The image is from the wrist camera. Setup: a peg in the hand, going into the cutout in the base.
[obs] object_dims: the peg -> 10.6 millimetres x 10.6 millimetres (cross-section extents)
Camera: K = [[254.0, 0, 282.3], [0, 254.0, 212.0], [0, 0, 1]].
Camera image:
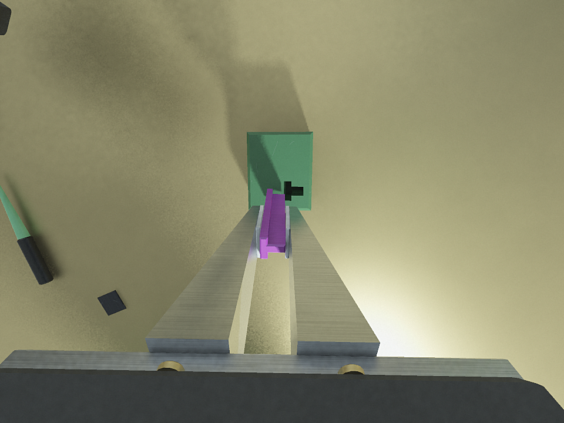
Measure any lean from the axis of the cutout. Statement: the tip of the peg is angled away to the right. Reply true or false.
false

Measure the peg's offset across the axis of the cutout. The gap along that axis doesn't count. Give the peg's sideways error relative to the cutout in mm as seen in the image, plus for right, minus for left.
-10 mm

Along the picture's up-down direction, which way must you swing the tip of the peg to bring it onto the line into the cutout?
Downward

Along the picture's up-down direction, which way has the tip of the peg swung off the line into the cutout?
Upward

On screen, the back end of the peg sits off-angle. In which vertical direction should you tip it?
Up

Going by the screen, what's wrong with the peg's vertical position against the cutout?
It's low
